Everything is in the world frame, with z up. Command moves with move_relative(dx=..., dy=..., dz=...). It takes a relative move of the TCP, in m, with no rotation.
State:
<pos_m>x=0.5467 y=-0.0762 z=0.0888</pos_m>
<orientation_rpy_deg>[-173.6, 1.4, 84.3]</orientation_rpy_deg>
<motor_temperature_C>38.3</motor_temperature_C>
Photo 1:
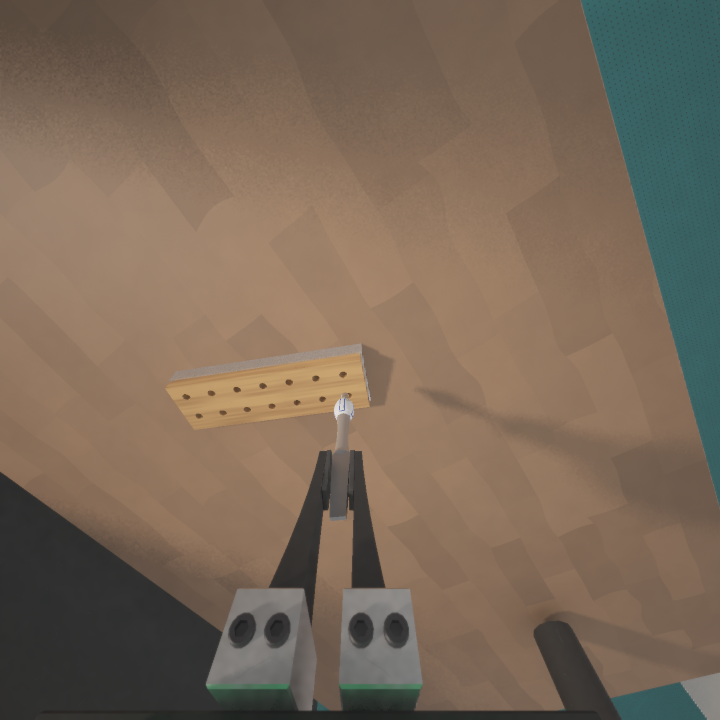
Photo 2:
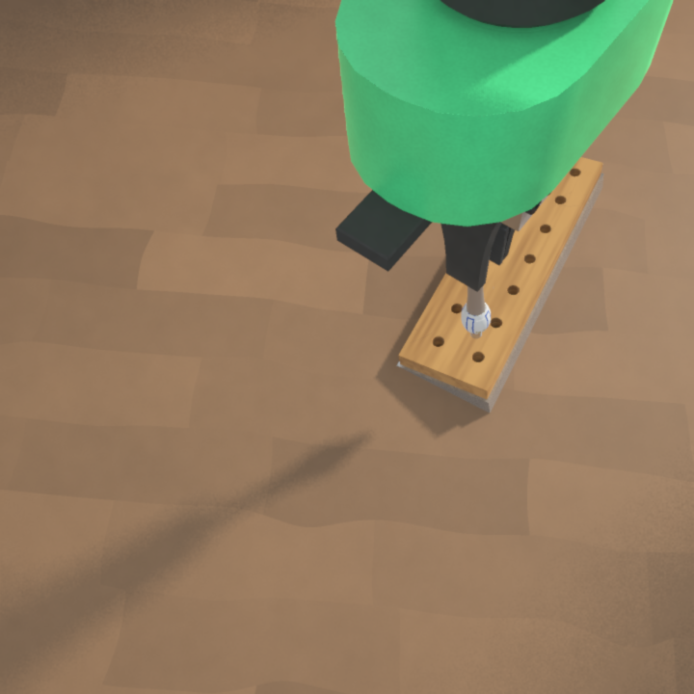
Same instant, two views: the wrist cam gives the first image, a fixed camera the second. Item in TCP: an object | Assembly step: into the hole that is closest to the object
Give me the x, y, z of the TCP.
x=0.5467 y=-0.0762 z=0.0888
